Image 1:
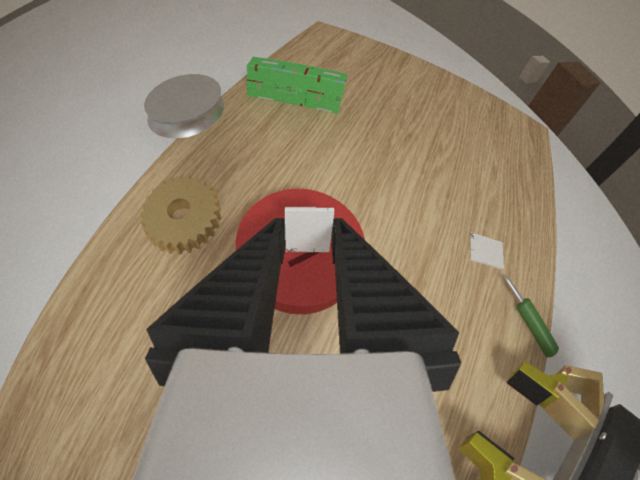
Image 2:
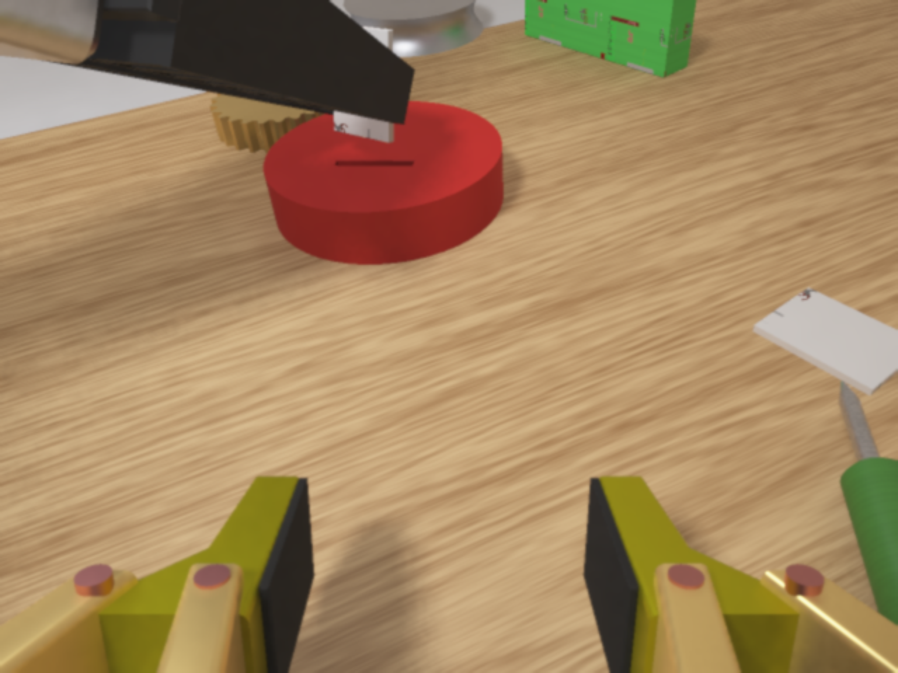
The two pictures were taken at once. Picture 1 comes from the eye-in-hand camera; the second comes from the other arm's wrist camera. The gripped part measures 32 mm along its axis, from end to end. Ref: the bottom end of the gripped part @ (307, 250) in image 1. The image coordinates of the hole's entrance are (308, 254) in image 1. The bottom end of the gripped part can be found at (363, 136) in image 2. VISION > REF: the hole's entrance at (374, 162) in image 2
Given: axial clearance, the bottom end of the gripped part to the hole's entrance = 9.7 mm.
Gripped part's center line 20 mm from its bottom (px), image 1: (308, 225)
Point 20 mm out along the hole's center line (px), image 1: (311, 239)
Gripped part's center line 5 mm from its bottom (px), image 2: (362, 120)
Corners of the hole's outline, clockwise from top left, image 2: (337, 159), (414, 160), (412, 165), (334, 165)
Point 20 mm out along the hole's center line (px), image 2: (365, 103)
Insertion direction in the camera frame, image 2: [0.07, 0.76, 0.65]
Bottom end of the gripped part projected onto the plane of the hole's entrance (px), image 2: (367, 164)
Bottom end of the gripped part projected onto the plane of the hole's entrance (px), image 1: (305, 257)

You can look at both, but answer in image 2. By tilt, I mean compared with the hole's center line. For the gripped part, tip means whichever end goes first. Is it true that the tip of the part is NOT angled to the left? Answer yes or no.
no

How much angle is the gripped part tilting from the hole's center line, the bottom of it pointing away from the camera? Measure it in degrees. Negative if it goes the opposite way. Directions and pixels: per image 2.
-12

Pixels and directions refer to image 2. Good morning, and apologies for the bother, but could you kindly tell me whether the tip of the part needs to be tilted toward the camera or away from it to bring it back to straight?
Away

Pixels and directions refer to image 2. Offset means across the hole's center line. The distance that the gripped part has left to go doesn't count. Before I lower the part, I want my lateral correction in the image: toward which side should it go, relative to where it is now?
The right.

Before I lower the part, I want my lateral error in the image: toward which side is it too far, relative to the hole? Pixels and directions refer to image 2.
The left.

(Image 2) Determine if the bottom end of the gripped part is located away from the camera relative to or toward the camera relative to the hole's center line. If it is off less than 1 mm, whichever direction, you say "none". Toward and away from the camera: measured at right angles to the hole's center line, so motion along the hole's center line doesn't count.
none

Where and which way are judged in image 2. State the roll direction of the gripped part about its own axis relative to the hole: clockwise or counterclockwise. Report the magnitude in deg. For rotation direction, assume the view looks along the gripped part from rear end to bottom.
Clockwise, 31°
